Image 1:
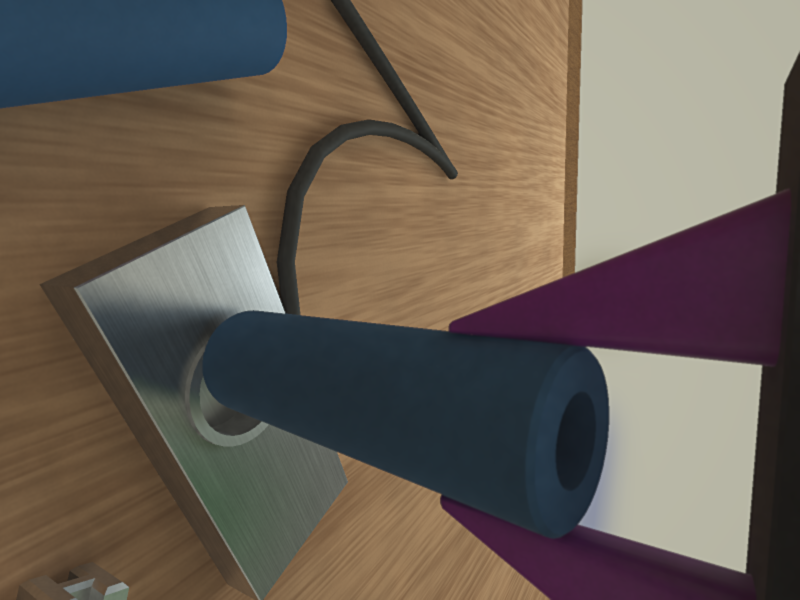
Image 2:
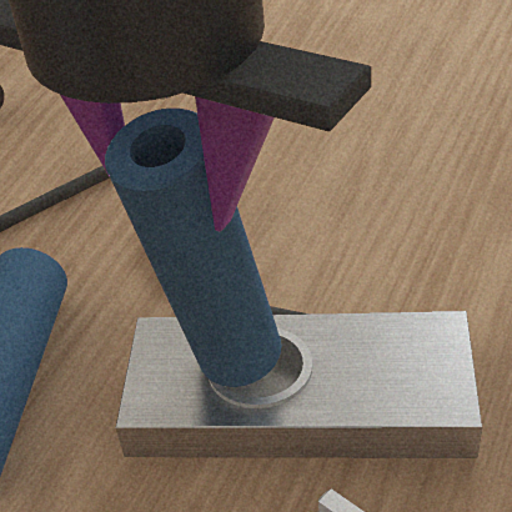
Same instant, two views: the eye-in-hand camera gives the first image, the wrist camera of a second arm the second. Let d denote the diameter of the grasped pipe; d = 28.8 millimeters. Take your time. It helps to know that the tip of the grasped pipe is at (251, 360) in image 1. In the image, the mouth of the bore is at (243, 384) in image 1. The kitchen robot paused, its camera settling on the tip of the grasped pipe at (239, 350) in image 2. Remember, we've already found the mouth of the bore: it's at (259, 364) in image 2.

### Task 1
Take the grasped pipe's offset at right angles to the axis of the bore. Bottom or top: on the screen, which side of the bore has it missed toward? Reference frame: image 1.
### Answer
top
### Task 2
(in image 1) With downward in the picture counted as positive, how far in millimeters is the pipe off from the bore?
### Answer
-7.3 mm
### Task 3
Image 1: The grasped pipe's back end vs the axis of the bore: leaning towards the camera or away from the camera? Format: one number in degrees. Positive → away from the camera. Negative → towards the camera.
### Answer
-12
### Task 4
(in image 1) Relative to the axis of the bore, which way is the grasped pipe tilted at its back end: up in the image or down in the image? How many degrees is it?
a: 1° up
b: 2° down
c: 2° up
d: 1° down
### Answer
b
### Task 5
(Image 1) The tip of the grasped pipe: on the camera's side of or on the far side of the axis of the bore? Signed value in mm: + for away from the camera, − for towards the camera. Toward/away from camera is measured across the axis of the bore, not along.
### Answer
-2.3
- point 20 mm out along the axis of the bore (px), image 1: (294, 396)
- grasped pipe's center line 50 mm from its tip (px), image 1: (371, 389)
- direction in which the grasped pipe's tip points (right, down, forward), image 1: [-0.73, -0.04, 0.68]
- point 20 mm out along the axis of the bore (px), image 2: (254, 321)
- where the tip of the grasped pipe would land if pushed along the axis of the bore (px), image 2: (239, 356)
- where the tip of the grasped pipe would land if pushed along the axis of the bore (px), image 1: (244, 358)
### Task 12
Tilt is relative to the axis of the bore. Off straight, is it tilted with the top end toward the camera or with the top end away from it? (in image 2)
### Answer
Top toward
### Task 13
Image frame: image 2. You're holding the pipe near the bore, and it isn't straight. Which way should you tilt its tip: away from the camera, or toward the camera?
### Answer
toward
